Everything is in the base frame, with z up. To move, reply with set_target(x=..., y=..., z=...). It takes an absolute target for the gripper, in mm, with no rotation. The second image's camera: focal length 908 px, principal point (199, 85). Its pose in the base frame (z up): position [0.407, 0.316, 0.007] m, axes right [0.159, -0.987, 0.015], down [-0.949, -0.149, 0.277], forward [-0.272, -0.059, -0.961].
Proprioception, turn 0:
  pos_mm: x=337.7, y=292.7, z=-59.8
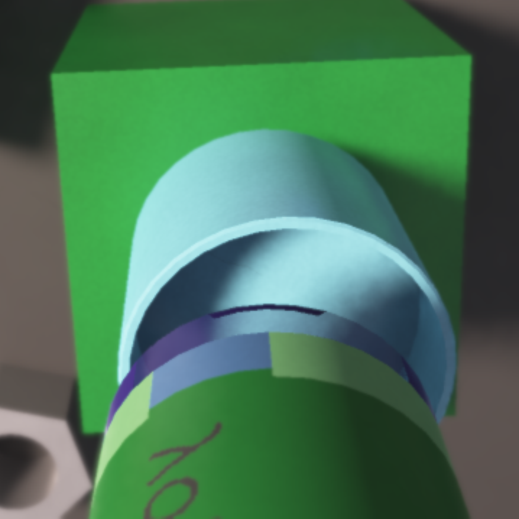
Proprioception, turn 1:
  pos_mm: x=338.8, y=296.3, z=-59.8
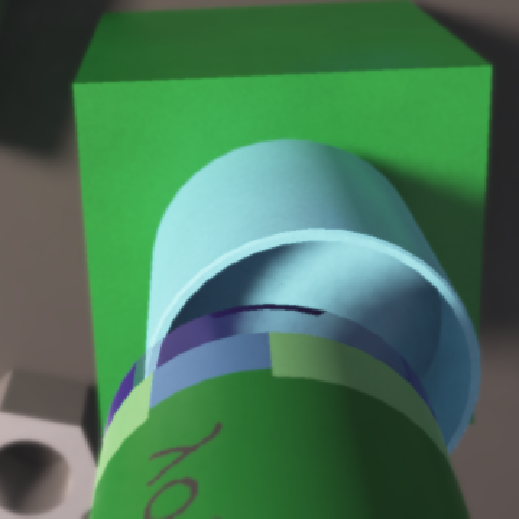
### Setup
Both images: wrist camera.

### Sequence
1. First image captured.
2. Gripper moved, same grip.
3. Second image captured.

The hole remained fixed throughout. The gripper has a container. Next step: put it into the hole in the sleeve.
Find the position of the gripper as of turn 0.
x=337.7, y=292.7, z=-59.8
